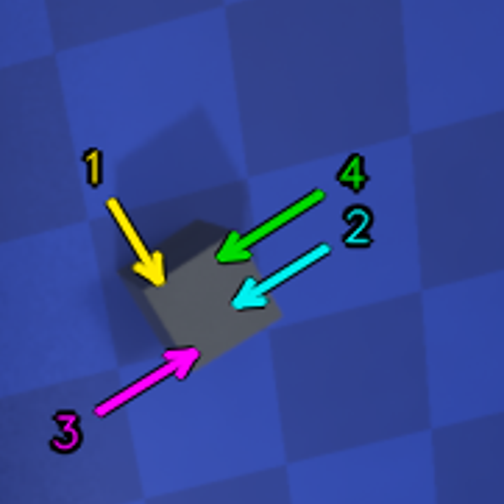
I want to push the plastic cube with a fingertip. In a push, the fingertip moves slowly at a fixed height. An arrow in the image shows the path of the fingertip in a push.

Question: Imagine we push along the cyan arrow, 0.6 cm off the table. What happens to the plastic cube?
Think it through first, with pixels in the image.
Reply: The push goes from (325, 248) to (238, 303).
In the image, it goes mostly left.
The center of mass is at (195, 292). Projected to the push's height, it's at (186, 287).
The push's line passes below the center of mass.
Pushing left, below the center of mass, turns it clockwise.
Answer: It slides, and turns clockwise by about 35° (seen from above).
